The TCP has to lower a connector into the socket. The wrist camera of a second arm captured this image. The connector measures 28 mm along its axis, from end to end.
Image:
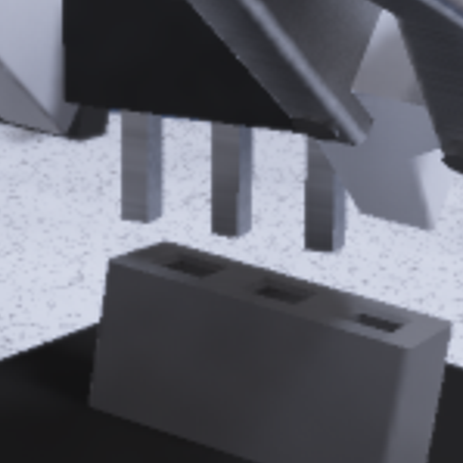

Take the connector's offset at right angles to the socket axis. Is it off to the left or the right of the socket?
left
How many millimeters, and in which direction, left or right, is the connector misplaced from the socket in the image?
7 mm, left
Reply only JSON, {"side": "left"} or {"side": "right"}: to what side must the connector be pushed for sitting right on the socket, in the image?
{"side": "right"}
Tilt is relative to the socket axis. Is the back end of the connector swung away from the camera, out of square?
No
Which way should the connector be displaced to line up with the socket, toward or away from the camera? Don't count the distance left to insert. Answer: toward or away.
toward
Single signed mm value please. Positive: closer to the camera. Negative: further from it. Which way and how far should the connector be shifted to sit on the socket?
5
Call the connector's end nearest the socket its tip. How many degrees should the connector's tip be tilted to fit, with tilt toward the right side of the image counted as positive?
-8°
